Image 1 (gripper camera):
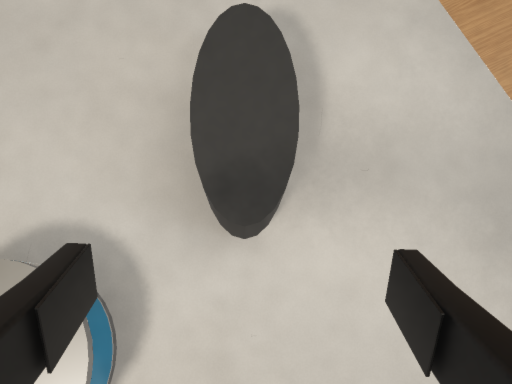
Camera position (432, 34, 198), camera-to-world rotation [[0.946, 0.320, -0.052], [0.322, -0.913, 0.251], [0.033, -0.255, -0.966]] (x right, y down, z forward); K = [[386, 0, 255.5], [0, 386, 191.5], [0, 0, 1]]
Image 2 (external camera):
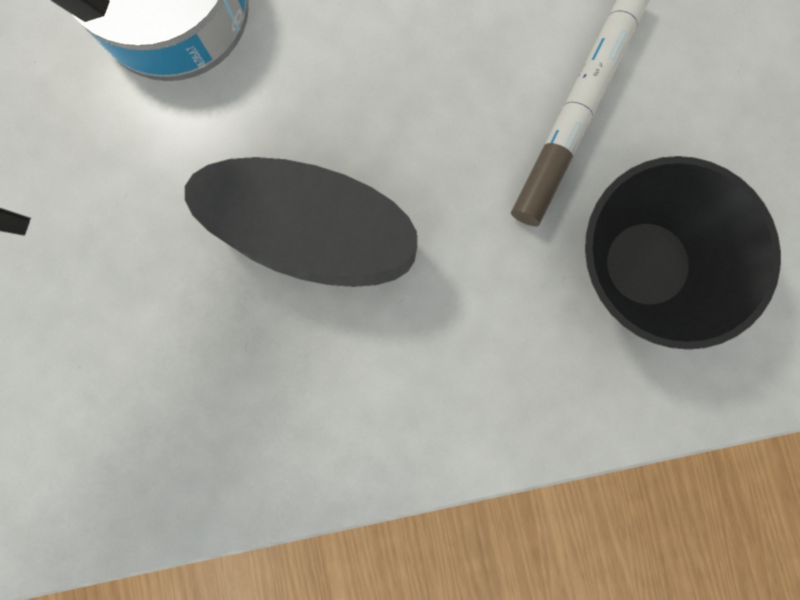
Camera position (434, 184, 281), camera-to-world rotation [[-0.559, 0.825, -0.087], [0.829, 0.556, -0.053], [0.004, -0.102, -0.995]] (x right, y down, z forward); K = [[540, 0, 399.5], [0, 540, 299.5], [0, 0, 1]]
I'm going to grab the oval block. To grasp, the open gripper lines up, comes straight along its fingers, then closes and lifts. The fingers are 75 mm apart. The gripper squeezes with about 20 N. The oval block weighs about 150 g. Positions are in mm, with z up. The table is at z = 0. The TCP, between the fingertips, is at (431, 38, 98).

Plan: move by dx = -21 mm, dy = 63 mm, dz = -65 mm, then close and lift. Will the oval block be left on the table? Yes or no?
No

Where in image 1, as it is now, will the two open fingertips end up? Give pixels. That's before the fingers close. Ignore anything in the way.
(162, 131) and (325, 135)

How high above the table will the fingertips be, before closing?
33 mm
